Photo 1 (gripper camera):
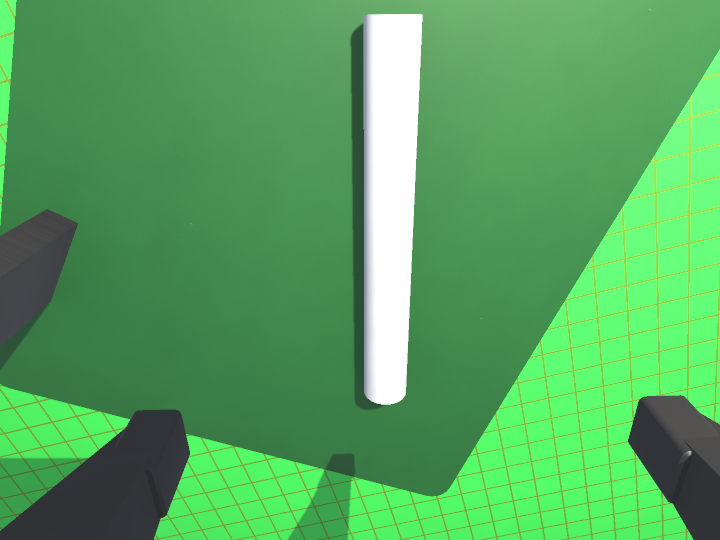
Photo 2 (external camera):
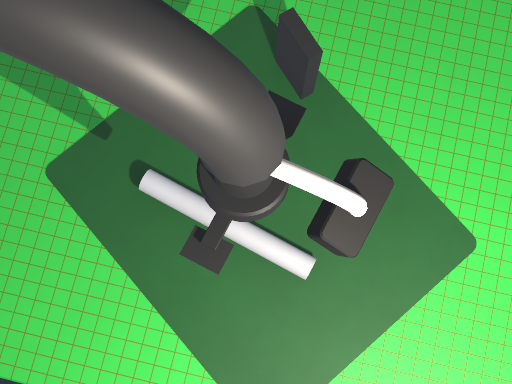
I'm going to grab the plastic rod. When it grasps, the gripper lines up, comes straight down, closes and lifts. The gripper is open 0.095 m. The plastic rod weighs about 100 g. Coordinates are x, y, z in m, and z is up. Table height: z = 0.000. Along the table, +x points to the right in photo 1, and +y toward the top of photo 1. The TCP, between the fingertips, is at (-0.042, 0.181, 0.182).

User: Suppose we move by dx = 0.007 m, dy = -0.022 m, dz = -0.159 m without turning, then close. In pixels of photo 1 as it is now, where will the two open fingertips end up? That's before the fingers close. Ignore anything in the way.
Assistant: (298, 243) and (481, 238)

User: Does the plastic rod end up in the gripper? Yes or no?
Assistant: No
